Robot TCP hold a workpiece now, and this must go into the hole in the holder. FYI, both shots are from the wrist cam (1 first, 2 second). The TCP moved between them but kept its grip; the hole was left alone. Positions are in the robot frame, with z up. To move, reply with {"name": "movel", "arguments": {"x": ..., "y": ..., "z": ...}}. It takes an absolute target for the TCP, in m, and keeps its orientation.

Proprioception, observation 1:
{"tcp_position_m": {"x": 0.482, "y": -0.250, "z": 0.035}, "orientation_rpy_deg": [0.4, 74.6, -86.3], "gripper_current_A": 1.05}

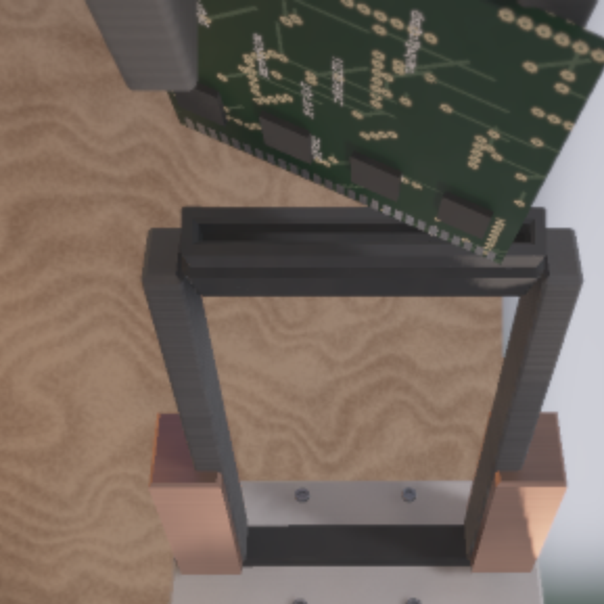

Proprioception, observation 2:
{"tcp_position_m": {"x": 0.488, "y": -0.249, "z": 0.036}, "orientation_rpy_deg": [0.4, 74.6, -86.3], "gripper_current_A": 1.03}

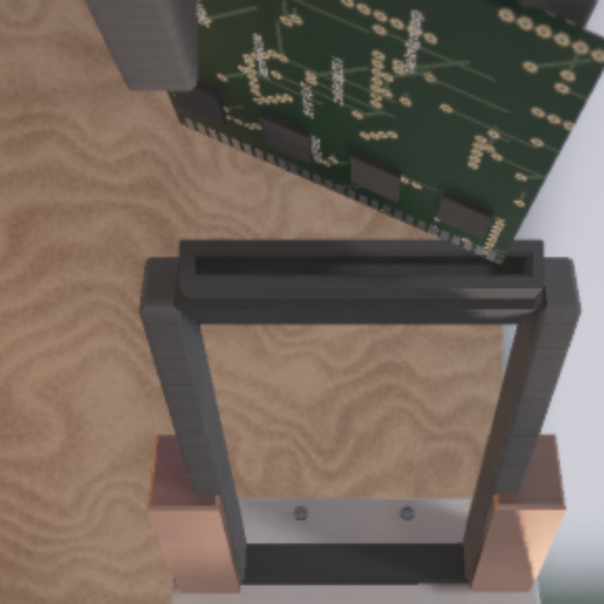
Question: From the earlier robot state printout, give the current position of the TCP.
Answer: {"x": 0.488, "y": -0.249, "z": 0.036}
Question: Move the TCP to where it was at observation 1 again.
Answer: {"name": "movel", "arguments": {"x": 0.482, "y": -0.250, "z": 0.035}}
